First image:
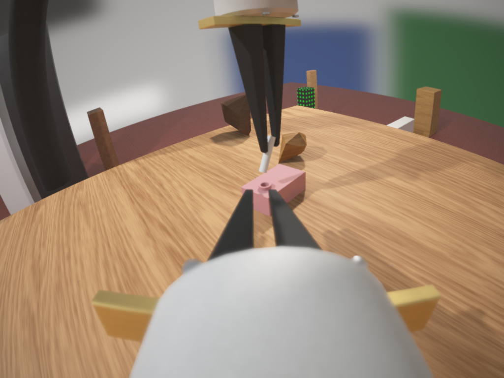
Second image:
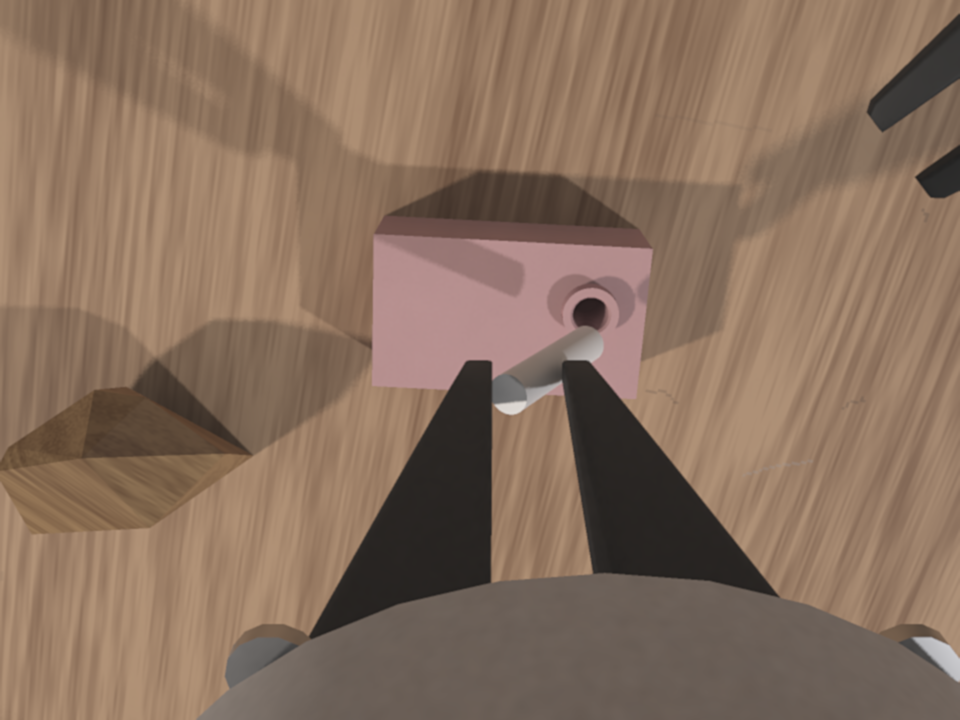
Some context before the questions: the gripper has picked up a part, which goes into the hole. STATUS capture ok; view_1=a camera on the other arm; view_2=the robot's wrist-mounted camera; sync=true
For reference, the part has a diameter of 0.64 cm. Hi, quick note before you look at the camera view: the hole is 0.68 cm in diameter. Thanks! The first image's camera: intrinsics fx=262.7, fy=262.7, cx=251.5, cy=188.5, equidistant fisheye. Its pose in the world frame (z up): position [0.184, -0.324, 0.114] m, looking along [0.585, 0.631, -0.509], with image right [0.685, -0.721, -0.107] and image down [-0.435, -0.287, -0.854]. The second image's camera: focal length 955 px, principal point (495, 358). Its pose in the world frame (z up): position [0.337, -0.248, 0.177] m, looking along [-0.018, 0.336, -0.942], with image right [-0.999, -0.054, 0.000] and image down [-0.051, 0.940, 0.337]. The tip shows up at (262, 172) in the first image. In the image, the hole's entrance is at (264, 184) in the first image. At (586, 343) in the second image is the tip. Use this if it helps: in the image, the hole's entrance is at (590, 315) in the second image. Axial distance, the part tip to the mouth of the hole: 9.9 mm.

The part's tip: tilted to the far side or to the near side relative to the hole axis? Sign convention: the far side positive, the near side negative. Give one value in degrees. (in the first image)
-22
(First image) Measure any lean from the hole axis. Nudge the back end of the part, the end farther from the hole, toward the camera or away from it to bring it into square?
Toward the camera
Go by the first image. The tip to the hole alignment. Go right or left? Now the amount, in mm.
1 mm right
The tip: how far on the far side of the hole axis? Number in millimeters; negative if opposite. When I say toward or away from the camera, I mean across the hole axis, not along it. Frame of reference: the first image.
3
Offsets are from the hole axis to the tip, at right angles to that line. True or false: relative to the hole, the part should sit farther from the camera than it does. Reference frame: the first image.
False
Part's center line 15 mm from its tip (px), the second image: (549, 367)
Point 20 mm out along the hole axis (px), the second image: (602, 350)
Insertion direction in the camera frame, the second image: [0.00, -0.34, 0.94]
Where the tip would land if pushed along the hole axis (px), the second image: (582, 326)
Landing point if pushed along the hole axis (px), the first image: (263, 182)
